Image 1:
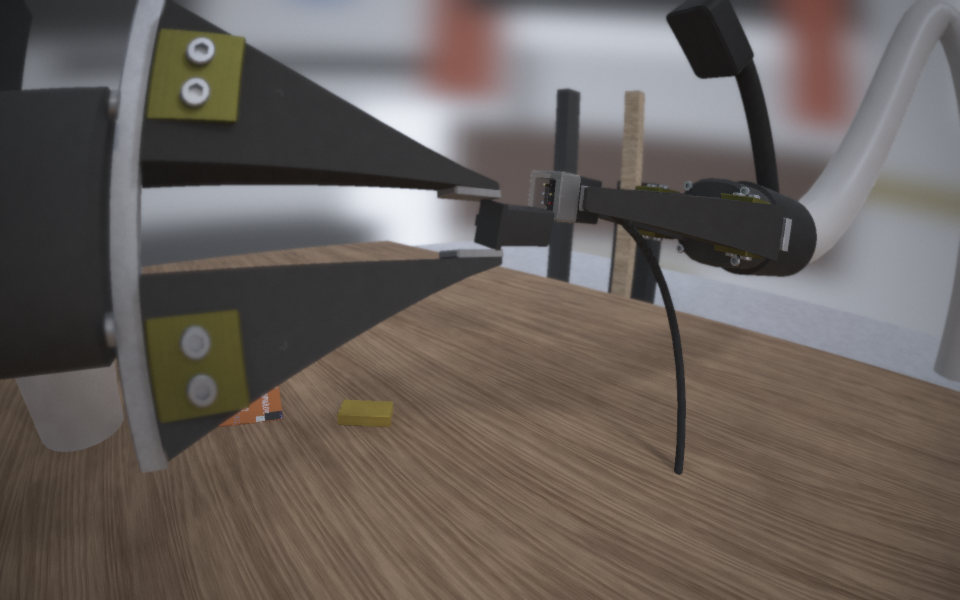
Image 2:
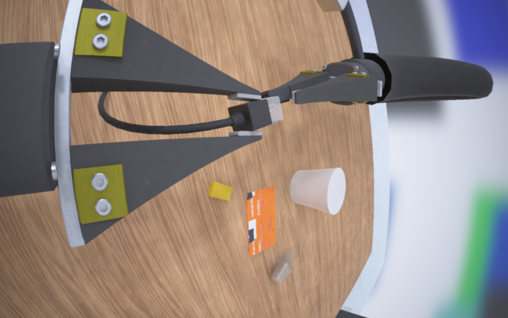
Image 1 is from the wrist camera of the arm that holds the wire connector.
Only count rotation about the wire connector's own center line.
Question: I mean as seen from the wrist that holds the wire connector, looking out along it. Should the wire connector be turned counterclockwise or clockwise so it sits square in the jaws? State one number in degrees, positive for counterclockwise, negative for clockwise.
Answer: +17
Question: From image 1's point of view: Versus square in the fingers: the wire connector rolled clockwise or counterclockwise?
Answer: clockwise
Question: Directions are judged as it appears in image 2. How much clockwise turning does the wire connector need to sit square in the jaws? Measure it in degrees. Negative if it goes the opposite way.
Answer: +17
